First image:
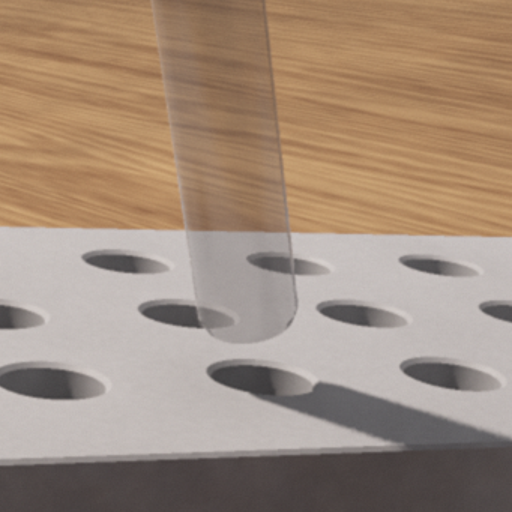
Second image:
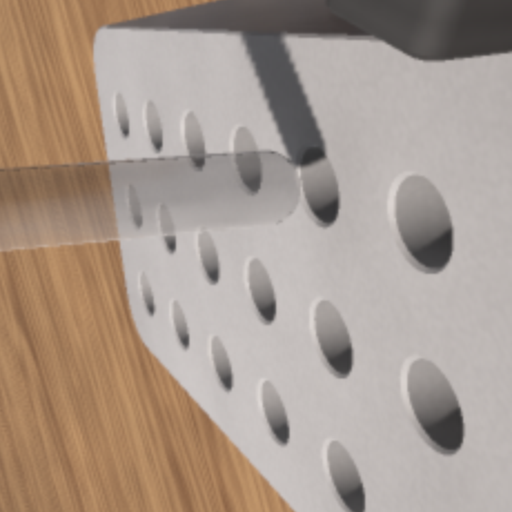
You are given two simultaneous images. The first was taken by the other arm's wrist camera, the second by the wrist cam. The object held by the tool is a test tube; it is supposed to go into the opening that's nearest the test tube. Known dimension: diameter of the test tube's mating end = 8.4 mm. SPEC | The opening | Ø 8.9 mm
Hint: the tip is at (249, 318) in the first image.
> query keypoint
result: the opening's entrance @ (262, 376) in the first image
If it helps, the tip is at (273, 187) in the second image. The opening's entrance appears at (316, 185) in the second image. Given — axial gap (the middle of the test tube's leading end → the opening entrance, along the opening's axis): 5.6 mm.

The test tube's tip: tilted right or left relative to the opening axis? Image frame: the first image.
right
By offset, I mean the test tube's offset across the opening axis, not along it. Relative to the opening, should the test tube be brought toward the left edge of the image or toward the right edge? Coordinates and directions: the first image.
It should be brought toward the right edge.
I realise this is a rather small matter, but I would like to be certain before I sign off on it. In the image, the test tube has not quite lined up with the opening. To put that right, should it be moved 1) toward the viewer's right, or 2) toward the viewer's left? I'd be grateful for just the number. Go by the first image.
1
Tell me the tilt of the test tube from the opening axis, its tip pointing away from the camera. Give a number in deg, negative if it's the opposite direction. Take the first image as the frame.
18
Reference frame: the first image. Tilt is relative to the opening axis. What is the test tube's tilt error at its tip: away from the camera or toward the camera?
The tip is off by 18° away from the camera.
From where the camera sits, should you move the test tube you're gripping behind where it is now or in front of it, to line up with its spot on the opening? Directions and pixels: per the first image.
Behind
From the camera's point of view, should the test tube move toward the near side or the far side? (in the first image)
Toward the far side.
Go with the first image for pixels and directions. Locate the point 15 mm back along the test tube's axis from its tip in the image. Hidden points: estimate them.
(228, 157)
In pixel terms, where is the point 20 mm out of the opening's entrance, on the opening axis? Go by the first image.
(290, 144)
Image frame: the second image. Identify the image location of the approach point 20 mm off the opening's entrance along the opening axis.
(136, 221)
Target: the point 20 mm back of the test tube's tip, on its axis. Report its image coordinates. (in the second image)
(114, 200)
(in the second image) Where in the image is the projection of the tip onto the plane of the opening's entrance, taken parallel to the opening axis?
(326, 176)
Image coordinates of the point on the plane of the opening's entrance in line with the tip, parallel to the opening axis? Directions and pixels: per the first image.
(241, 382)
